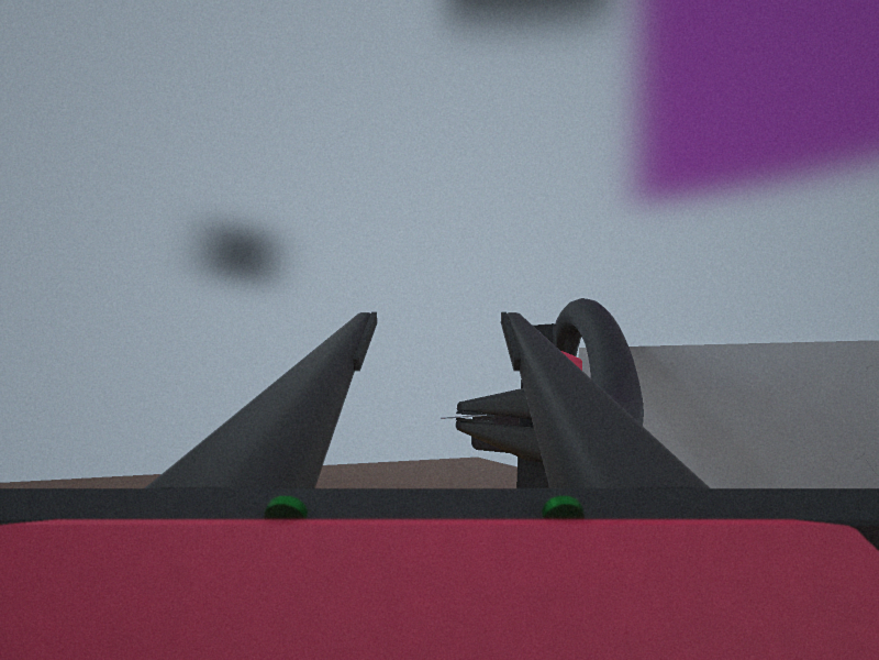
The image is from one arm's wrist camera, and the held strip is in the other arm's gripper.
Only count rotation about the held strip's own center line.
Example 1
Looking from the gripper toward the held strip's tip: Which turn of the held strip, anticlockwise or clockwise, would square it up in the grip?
Anticlockwise
